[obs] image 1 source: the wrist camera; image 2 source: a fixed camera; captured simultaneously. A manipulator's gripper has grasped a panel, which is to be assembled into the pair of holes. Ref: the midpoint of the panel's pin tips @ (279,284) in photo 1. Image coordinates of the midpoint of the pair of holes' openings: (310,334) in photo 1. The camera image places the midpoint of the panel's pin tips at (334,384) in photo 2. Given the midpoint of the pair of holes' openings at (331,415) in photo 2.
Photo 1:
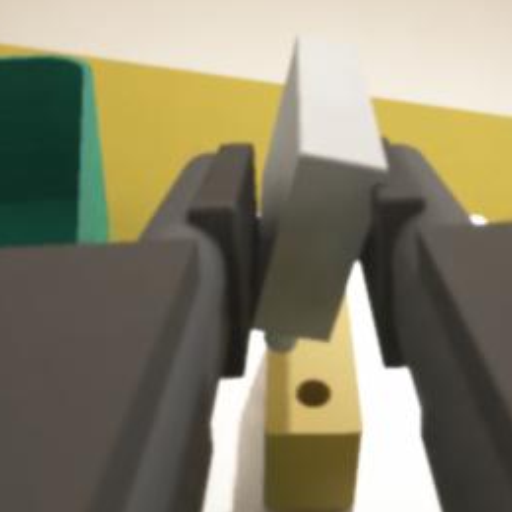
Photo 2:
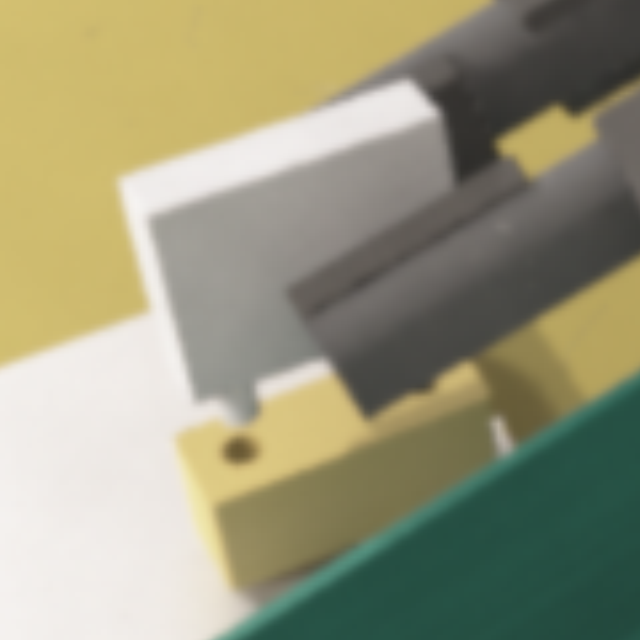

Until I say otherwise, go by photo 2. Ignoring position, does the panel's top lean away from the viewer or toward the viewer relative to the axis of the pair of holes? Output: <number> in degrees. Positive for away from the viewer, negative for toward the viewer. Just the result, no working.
11

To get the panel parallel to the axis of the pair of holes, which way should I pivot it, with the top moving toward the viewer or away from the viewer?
toward

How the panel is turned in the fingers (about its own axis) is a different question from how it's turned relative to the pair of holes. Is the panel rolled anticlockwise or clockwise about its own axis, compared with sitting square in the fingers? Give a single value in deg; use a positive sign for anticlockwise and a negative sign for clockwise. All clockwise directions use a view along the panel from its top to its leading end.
0

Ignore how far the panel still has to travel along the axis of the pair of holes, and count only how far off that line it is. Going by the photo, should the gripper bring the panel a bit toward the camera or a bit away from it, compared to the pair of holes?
A bit away from the camera, 6.4 mm.

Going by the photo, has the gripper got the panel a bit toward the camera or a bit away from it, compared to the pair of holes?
A bit toward the camera, 6.4 mm.

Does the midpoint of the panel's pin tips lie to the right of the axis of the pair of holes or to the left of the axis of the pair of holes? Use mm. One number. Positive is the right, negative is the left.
1.4

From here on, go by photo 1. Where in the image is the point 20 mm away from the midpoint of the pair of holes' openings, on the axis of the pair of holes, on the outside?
(315,254)

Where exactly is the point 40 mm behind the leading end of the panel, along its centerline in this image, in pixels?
(331,102)

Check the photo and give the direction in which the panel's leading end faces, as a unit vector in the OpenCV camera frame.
[-0.26, 0.86, 0.45]

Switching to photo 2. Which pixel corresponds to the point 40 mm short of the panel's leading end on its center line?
(282,158)

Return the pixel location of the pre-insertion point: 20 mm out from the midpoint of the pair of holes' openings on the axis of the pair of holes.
(312,323)

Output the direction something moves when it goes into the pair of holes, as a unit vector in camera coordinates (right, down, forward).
[0.08, 0.66, 0.75]

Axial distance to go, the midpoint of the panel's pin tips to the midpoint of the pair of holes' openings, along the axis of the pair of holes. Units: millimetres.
12.6 mm

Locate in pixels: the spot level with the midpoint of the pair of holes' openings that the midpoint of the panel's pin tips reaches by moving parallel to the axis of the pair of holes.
(345,441)

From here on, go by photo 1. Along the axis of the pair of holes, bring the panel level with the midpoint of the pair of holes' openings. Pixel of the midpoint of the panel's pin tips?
(278,333)
